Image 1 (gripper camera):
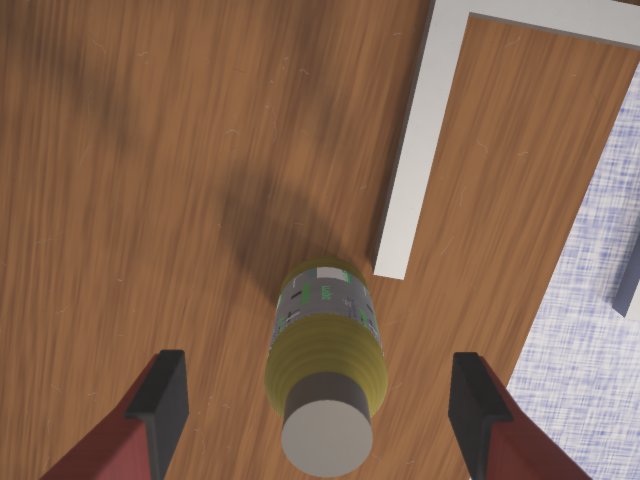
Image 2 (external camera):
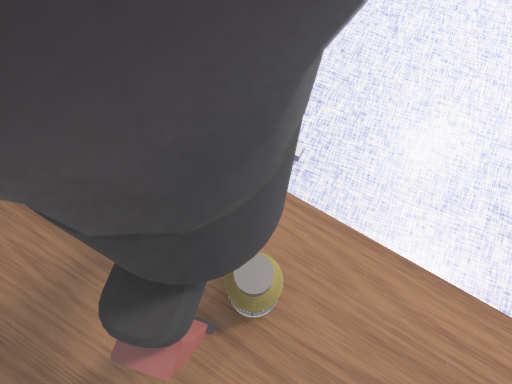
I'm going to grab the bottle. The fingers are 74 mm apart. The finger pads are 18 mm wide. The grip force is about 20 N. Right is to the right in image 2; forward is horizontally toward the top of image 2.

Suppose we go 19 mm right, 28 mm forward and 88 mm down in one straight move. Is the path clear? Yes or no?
No
